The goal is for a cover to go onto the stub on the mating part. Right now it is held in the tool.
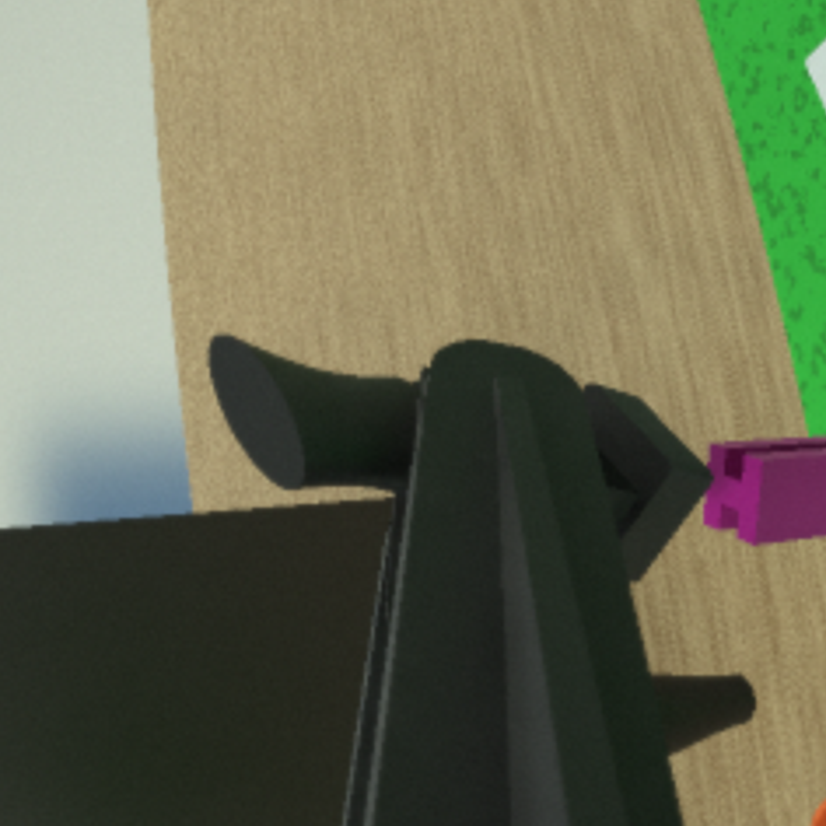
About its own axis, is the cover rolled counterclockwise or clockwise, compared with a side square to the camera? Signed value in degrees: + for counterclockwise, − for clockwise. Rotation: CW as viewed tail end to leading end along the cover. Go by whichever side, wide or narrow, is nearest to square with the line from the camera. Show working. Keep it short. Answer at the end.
Across its leading end, its midline runs from (597, 541) to (675, 433)
Square to the camera, that would run from (620, 557) to (650, 419)
So it's rolled about 29° clockwise
Answer: -29
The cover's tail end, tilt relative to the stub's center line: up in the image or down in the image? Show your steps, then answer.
Leading end at (635, 488)
50 mm back along its center line: (348, 426)
If it were straight, that would be at (279, 518)
The difference has a component of 80.0 px up in the image
At about 8.93 px/mm, that's 80.0 / 8.93 = 9.0 mm
Its tail end leans asin(9.0 / 50) = 10° that way, so its leading end points down in the image
Answer: up
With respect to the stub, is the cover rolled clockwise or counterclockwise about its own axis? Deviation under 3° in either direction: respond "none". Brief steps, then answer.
Across its leading end, its midline runs from (597, 541) to (675, 433)
Matched to the stub, that would run from (617, 555) to (654, 420)
So it's rolled about 25° clockwise
Answer: clockwise
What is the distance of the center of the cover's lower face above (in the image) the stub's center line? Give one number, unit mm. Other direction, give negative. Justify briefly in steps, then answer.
Leading end at (635, 488), stub at (731, 493)
Gap along the axis ≈ 15.6 mm
Pushed straight on, it lands at (725, 480)
Its miss has a component of 12.6 px up in the image
Scale that way ≈ 7.03 px/mm
Offset = 12.6 / 7.03 = 1.8 mm
Answer: 1.8
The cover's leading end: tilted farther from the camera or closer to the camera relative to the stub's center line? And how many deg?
farther, 19°
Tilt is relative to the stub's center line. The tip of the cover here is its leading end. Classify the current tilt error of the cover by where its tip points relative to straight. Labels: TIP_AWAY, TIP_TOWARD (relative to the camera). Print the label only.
TIP_AWAY
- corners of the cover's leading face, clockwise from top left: (634, 392), (718, 477), (635, 587), (560, 498)
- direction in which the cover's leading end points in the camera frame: [0.73, 0.13, 0.67]
